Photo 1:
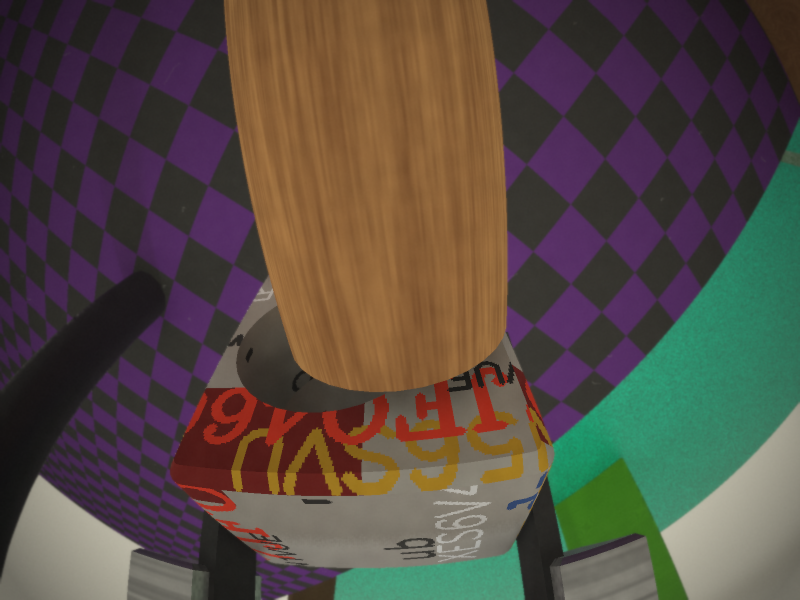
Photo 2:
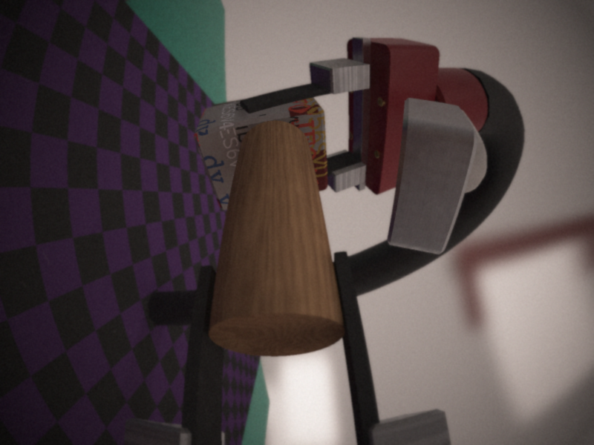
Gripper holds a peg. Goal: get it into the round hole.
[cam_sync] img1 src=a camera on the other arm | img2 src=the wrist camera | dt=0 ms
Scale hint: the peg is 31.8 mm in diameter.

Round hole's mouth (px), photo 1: [332, 333]
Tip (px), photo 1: [396, 320]
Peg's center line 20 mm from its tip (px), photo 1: [377, 182]
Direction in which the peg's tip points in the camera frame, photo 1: [0.12, 0.90, 0.43]
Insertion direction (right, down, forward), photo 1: [0.11, 0.84, 0.53]
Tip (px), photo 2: [275, 152]
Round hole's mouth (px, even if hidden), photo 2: [273, 169]
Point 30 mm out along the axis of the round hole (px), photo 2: [281, 209]
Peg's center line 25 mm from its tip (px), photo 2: [274, 186]
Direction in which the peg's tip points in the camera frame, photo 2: [-0.06, -0.72, 0.70]
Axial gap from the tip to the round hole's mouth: 2.7 mm
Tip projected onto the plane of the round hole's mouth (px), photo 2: [274, 149]
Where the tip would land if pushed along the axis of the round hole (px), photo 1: [398, 334]

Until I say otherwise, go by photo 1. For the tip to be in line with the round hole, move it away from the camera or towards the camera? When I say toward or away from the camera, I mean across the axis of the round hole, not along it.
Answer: Away

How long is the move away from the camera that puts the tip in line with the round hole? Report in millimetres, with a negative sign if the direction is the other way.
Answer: 3.9

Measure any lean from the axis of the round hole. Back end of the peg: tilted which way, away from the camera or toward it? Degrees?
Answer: Away from the camera, 6°

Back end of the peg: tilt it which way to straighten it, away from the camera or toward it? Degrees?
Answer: Toward the camera, 6°

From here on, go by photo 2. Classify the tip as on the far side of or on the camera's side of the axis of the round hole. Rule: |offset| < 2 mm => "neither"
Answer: Camera's side

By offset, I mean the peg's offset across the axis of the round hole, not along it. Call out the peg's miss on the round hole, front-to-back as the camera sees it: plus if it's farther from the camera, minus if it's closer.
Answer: -10.5 mm
